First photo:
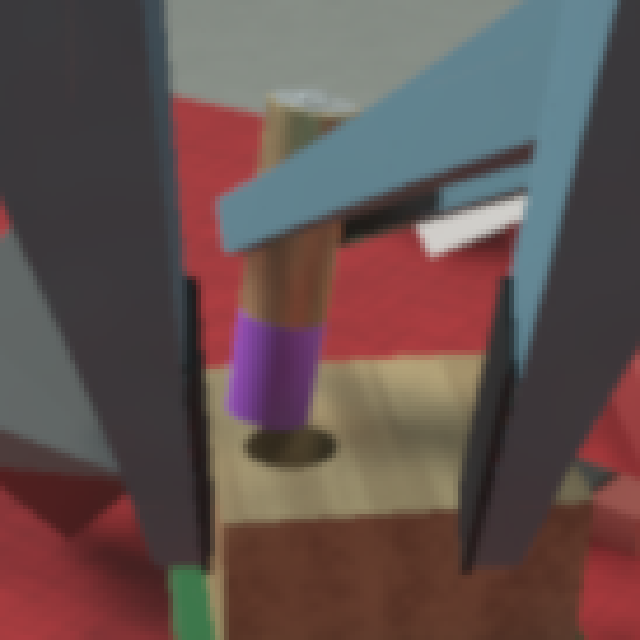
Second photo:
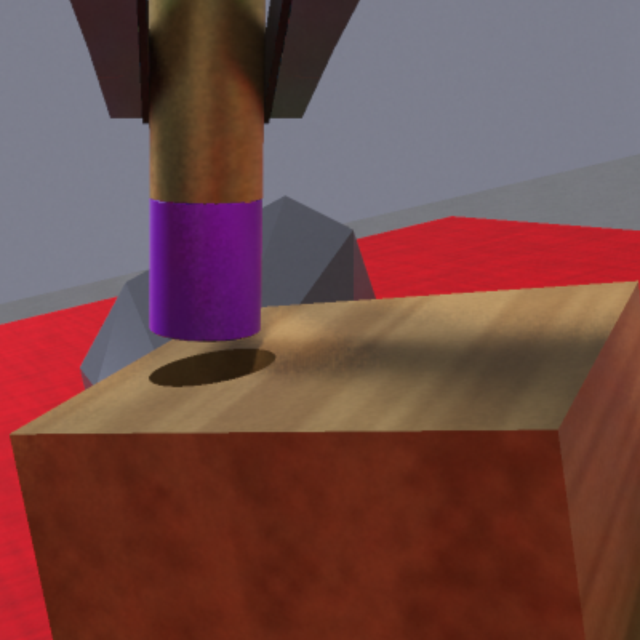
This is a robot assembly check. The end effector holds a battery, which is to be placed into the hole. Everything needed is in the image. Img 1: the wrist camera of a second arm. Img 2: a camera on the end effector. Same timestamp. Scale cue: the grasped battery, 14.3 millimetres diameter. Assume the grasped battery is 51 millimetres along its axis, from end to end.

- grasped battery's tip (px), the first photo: [267, 414]
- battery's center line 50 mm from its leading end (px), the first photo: [314, 101]
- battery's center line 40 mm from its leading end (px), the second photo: [207, 12]
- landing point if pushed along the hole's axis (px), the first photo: [268, 431]
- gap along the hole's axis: 3.2 mm
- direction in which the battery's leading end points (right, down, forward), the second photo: [0.00, 0.99, 0.17]
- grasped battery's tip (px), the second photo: [205, 330]
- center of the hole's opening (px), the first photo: [290, 446]
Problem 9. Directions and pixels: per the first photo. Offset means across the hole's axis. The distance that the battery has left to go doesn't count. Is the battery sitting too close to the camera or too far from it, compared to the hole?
Too far
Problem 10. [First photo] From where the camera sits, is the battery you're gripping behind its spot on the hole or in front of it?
Behind
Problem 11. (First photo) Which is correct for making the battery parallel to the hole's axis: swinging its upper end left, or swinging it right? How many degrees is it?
left, 8.6 degrees
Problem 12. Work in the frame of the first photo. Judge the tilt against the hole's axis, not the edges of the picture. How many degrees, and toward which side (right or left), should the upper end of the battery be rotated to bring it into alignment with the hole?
8.6° to the left
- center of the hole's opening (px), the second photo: [212, 366]
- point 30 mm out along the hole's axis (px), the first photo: [291, 271]
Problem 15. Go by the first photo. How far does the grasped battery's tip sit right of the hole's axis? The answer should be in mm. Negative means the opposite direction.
-3.8
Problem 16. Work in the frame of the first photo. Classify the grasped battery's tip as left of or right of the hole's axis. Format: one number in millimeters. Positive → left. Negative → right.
3.8
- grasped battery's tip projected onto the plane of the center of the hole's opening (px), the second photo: [209, 354]
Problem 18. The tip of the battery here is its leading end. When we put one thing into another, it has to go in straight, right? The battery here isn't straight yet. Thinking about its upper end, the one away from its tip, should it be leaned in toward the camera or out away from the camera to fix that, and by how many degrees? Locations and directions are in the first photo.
In toward the camera, 5.7 degrees.
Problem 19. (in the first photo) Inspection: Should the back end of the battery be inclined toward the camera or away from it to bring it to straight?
The back end should be inclined 5.7° toward the camera.
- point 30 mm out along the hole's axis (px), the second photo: [168, 125]
